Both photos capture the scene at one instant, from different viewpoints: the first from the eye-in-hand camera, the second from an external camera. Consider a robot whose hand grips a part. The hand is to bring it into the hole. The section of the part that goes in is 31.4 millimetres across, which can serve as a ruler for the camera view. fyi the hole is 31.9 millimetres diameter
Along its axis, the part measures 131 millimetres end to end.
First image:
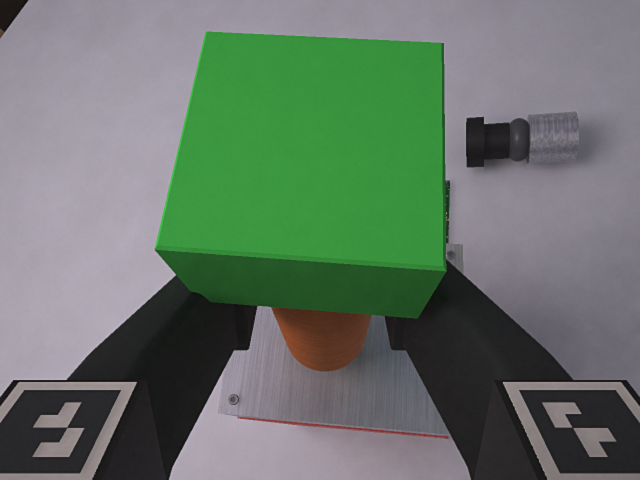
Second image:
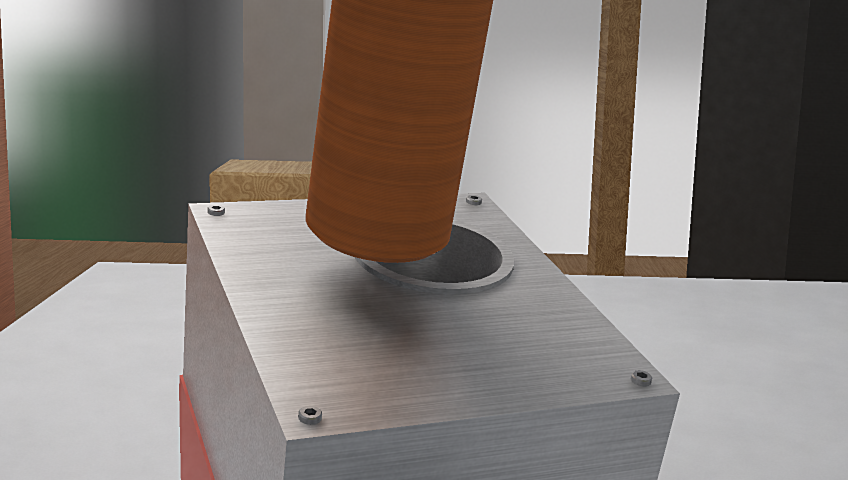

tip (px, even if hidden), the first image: [325, 331]
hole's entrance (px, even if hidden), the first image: [314, 293]
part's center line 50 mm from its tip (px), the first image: [322, 293]
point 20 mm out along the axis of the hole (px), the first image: [312, 280]
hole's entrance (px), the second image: [433, 249]
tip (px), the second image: [376, 234]
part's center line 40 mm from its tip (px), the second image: [404, 54]
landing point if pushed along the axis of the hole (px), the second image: [373, 266]
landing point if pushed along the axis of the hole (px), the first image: [325, 334]

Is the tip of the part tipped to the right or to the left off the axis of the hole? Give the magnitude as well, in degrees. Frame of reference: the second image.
left, 1.9°

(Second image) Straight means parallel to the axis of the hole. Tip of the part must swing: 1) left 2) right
2

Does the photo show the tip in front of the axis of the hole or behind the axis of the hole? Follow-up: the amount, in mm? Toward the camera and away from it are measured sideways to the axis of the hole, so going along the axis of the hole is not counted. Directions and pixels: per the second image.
in front, 12.1 mm

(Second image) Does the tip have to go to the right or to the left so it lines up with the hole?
right

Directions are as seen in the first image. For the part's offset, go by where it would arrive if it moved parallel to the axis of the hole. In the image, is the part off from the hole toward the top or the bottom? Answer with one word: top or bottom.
bottom

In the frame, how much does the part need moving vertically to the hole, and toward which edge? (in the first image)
17.2 mm, toward the top edge
